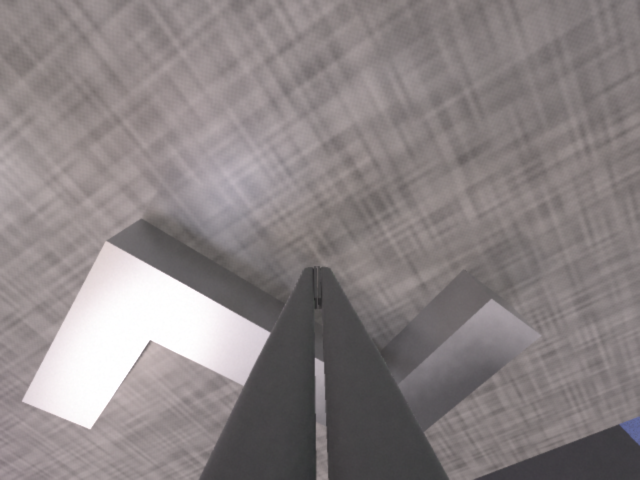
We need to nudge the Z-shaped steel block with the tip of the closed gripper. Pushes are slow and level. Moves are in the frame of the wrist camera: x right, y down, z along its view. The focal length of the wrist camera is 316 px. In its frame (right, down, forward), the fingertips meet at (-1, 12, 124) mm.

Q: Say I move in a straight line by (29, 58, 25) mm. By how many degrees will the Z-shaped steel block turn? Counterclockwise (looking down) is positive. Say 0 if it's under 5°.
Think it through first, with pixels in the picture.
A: The push goes from (317, 271) to (378, 389).
In the picture, it goes mostly down.
The center of mass is at (276, 349). Projected to the push's height, it's at (277, 342).
The push's line passes right of the center of mass.
Pushing down, right of the center of mass, turns it clockwise.
Answer: -13
